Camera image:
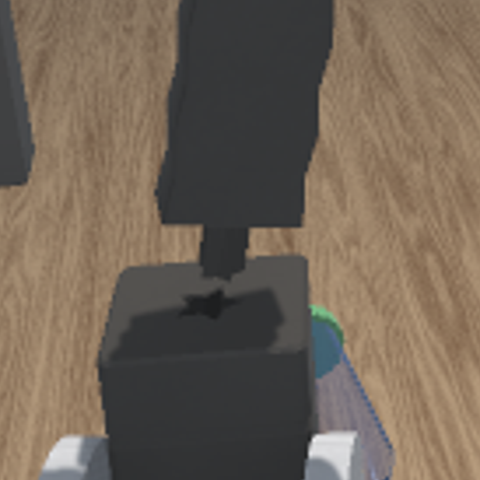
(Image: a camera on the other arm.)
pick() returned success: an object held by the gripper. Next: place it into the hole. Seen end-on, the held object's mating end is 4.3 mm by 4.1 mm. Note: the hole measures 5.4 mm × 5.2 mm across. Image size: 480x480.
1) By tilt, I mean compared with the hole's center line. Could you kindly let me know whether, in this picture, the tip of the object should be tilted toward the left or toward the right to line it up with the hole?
The tip should be tilted toward the right.
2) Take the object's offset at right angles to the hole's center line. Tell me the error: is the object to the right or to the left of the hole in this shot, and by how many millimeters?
To the right, 1 millimeter
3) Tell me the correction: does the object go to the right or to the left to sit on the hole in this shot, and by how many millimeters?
To the left, 1 millimeter
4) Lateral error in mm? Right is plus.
1 mm
